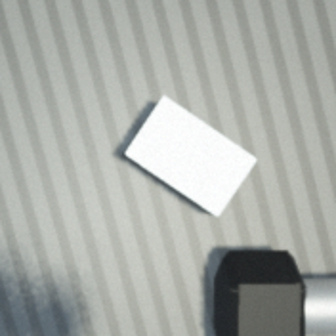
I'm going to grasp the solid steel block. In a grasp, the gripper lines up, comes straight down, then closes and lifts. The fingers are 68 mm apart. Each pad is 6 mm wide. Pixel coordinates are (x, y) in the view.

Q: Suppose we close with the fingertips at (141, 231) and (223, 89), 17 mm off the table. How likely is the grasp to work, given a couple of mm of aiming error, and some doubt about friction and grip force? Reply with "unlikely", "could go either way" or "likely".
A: likely
